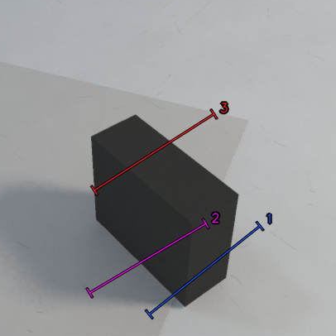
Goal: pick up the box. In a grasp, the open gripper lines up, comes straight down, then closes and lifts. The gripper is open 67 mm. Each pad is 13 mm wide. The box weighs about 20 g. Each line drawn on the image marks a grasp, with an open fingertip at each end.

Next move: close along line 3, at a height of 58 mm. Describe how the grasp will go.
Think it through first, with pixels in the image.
Open fingertips: (94, 190) and (213, 114)
Way in: clear.
Between the pads: nothing. They close 6 mm short of it.
Answer: The fingers miss it, and close on air.
